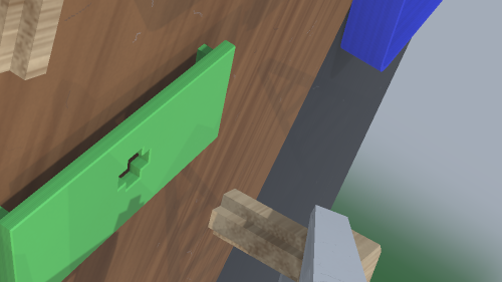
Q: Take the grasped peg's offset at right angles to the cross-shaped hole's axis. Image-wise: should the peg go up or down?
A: Down
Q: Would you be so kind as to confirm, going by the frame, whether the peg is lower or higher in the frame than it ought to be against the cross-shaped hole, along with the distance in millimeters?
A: Higher, 3 mm
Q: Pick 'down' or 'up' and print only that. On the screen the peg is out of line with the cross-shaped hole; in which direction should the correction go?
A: down
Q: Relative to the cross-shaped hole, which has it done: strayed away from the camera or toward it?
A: toward
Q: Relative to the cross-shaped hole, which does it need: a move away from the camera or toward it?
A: away
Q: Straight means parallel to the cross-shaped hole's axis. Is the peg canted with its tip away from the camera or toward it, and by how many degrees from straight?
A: Tip away from the camera, 9.1°
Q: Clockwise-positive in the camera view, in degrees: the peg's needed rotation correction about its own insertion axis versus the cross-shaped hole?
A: -20.8°
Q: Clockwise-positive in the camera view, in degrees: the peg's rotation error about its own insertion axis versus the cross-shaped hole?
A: 20.8°
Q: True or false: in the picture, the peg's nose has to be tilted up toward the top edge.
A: True
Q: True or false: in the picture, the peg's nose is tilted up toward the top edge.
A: False
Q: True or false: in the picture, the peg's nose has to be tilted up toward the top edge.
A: True
